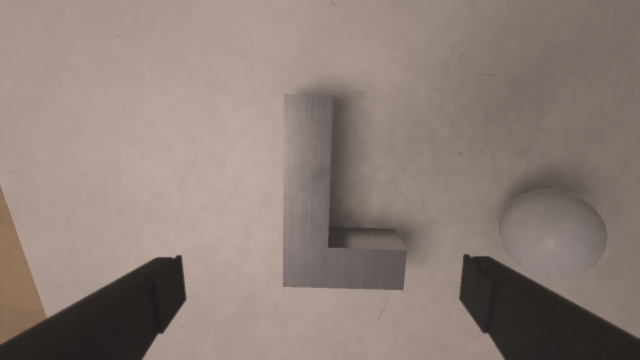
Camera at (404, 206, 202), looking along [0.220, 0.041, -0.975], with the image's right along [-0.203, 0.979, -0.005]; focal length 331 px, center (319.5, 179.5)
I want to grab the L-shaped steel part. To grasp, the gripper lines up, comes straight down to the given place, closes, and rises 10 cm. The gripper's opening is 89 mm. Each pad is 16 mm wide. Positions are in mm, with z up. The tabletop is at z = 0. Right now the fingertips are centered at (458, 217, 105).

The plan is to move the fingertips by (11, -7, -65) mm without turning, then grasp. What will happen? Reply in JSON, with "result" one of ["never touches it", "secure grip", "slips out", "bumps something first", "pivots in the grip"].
{"result": "never touches it"}
